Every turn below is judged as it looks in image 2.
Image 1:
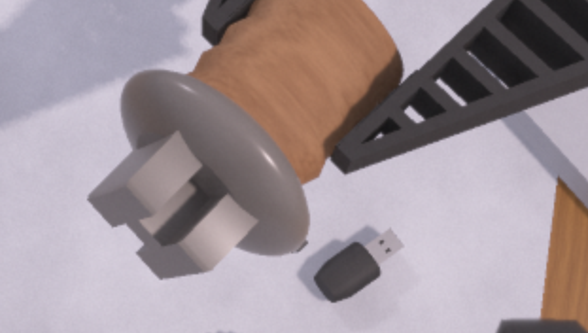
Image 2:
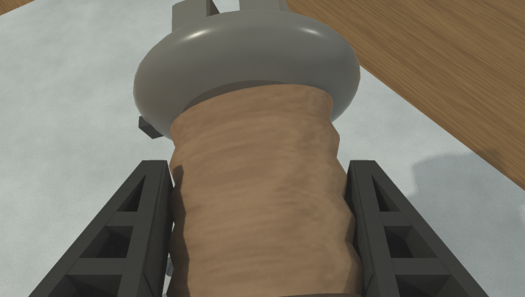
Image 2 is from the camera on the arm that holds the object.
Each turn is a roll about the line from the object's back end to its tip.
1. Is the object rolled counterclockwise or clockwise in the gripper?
counterclockwise
